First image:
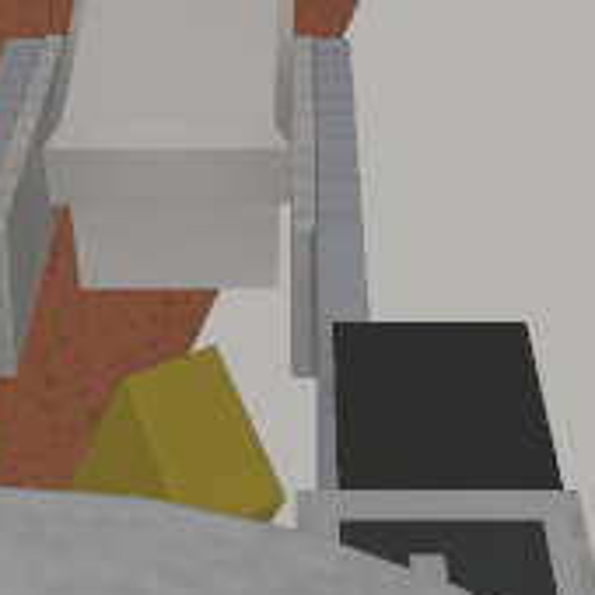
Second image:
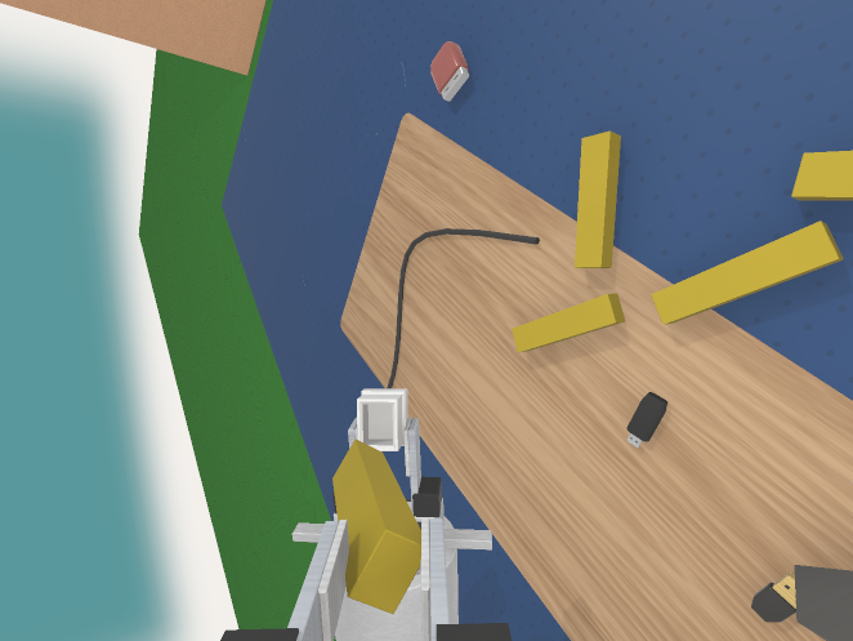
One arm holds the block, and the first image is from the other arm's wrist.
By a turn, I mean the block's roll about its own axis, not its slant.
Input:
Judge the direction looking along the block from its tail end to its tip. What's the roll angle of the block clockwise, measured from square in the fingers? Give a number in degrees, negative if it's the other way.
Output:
32

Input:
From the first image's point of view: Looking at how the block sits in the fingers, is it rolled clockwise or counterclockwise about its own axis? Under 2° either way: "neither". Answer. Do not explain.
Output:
Counterclockwise

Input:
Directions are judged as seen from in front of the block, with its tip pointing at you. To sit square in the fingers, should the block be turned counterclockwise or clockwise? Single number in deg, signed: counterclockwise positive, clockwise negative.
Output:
-32
